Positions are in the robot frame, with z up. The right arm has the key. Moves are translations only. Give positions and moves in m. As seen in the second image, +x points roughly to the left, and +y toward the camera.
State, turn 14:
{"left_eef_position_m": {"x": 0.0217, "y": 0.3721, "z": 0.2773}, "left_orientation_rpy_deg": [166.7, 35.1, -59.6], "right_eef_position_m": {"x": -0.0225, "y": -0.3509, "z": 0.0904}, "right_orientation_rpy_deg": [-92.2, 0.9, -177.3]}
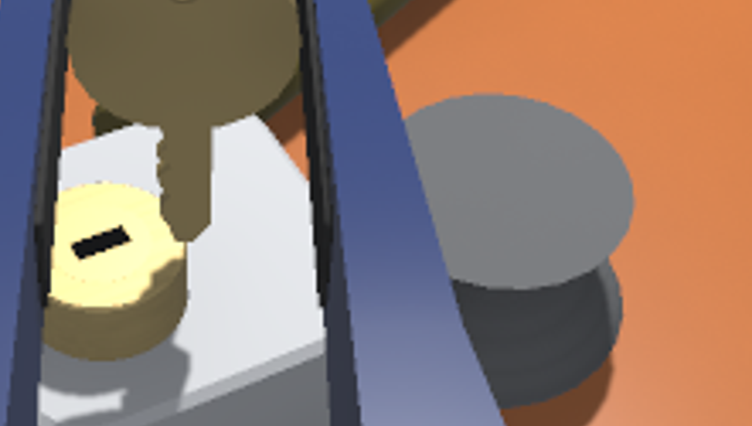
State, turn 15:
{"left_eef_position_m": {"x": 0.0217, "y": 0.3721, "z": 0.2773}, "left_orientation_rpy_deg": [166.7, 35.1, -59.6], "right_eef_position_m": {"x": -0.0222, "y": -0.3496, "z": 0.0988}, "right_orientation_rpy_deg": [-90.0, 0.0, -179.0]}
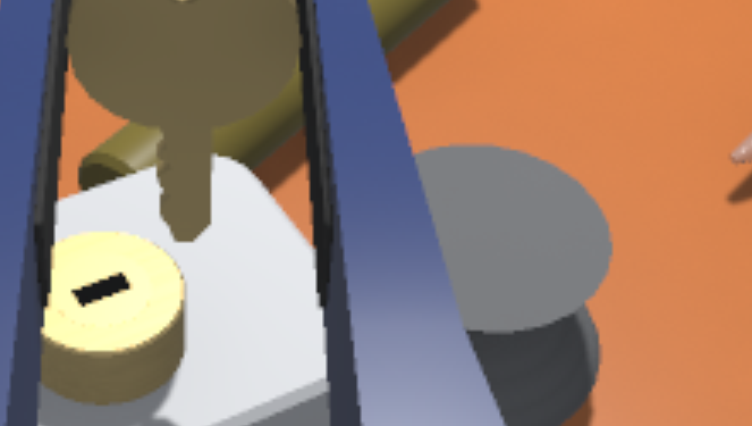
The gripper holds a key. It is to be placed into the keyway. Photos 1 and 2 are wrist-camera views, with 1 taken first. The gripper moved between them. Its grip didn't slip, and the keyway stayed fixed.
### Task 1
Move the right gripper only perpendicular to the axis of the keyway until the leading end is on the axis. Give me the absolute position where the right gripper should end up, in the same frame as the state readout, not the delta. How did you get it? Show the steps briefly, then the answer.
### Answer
Now at {"x": -0.0222, "y": -0.3496, "z": 0.0988}
Move by {"x": 0.0103, "y": -0.0013, "z": 0.0000}
x: -0.0222 + 0.0103 = -0.0119
y: -0.3496 - 0.0013 = -0.3509
z: 0.0988 + 0.0000 = 0.0988
Final answer: {"x": -0.0119, "y": -0.3509, "z": 0.0988}
